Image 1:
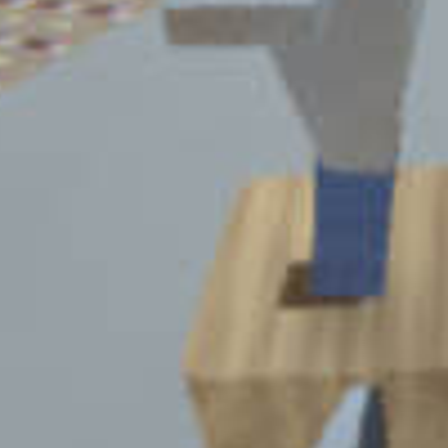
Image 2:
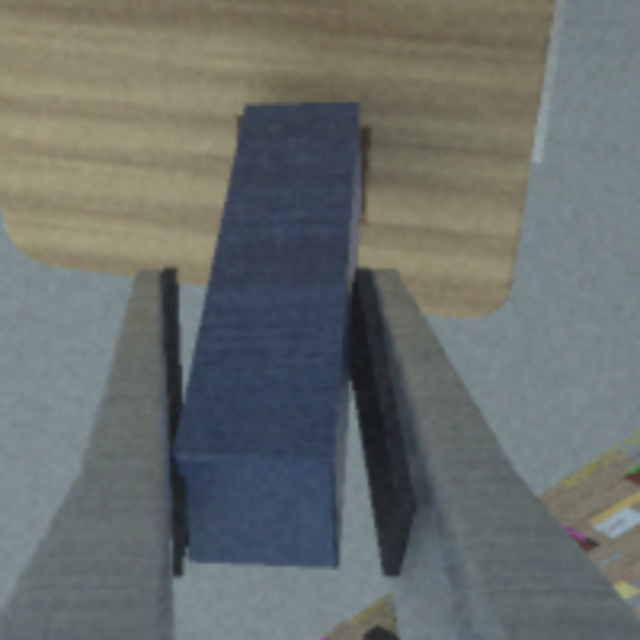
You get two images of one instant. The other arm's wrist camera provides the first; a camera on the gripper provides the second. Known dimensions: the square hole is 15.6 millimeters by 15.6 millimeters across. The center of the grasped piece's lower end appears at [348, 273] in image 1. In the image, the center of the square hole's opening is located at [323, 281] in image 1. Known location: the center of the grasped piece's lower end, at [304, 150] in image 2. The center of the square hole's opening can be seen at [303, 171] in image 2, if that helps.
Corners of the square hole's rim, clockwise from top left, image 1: [288, 261], [366, 256], [360, 303], [278, 308]
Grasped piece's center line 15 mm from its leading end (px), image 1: [352, 211]
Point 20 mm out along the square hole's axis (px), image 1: [309, 191]
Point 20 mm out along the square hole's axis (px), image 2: [272, 283]
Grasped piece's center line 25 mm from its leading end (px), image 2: [289, 269]
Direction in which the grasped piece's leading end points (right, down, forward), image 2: [0.17, -0.60, 0.78]
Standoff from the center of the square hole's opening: 1.9 mm
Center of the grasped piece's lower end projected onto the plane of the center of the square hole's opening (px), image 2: [307, 140]
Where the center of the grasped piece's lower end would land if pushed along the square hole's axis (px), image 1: [350, 281]

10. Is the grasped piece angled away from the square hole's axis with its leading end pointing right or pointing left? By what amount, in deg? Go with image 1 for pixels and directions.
8 degrees left

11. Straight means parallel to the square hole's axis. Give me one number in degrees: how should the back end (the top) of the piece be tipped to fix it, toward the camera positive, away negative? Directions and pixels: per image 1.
-8°

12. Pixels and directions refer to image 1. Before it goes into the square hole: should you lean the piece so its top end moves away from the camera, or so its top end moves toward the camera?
away

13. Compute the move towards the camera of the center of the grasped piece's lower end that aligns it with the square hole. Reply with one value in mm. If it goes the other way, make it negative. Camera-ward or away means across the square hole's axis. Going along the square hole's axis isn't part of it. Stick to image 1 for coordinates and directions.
-1.5

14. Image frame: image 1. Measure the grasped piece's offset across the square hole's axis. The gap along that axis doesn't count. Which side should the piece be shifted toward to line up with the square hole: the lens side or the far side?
the far side

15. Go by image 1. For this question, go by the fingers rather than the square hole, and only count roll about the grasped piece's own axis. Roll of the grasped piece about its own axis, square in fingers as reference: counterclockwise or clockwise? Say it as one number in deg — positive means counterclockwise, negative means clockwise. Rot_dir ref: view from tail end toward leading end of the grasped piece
7

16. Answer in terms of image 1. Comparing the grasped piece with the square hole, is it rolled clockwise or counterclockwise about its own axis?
Counterclockwise

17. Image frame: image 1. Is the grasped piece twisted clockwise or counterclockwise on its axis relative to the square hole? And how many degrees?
3 degrees counterclockwise

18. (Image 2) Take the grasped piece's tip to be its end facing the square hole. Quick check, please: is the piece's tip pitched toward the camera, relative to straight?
No

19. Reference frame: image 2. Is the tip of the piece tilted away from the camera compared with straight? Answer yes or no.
yes
